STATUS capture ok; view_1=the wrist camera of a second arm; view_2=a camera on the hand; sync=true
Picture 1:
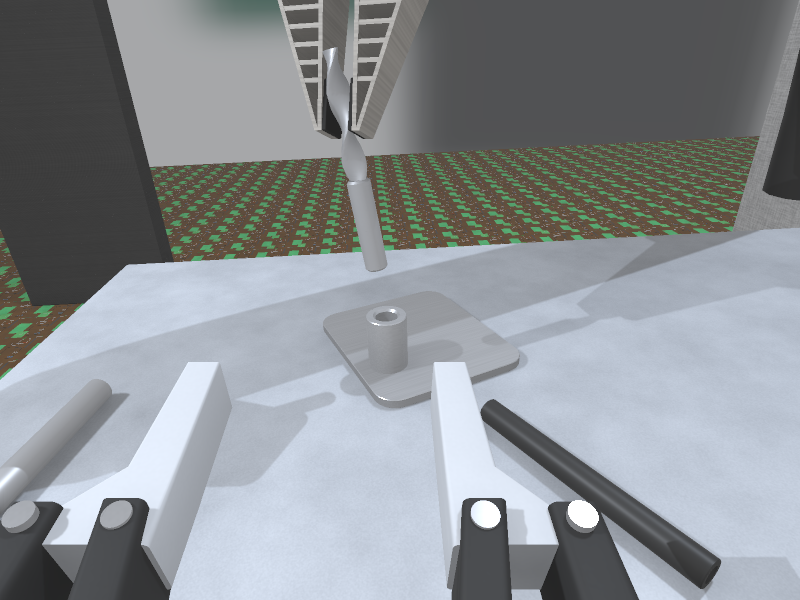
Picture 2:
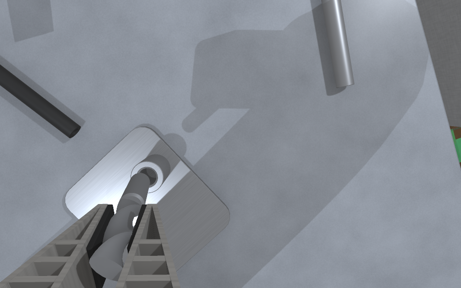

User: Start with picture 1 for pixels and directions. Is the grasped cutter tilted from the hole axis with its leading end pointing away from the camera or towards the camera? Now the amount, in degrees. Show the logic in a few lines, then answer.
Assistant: If it were straight, the grasped cutter would be seen about 67° from end-on
It's seen about 70° from end-on
Its tail end leans 70 - 67 = 3° away from the camera, so its leading end points towards the camera
Answer: Towards, 3°

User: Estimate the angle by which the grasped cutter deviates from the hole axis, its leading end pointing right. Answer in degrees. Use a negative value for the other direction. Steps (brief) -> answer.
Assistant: Leading end at (377, 268)
50 mm back along its center line: (353, 157)
If it were straight, that would be at (370, 156)
The difference has a component of 17.9 px left
At about 2.42 px/mm, that's 17.9 / 2.42 = 7.4 mm
Its tail end leans asin(7.4 / 50) = 9° that way, so its leading end points right
Answer: 9

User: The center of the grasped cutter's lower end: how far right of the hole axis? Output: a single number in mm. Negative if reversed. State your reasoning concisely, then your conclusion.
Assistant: Leading end at (377, 268), hole at (386, 314)
Gap along the axis ≈ 25.7 mm
Pushed straight in, it lands at (379, 317)
Its miss has a component of 6.6 px left
Scale that way ≈ 2.07 px/mm
Offset = 6.6 / 2.07 = 3.2 mm
Answer: -3.2

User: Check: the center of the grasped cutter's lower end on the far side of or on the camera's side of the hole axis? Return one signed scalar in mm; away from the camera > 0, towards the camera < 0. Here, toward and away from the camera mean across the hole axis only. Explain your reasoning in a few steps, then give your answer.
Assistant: Picture 1: leading end at (377, 268), hole at (386, 314)
Picture 2: leading end at (140, 182), hole at (147, 177)
Let g be the gap along the axis, d the offset away from picture 1's camera, and s the offset to the right in picture 1
s ≈ -3.2 mm
In picture 1 it looks 21.4 mm out along the axis: 0.88 g + 0.48 d = 21.4
In picture 2 it looks -0.8 mm across the axis (down is positive): 0.9 d - 0.43 s = -0.8
Solving: g = 25.6 mm, d = -2.4 mm
Answer: -2.4
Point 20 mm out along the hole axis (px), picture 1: (384, 277)
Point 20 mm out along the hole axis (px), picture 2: (138, 185)
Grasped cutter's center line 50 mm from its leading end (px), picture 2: (128, 213)
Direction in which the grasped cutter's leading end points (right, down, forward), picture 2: [-0.19, -0.12, 0.97]
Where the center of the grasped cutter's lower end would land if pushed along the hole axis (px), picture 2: (150, 171)

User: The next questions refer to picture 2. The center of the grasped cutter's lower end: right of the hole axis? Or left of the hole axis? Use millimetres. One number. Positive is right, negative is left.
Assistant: 2.2

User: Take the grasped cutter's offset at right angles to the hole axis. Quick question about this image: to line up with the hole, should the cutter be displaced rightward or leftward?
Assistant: It should be displaced leftward.
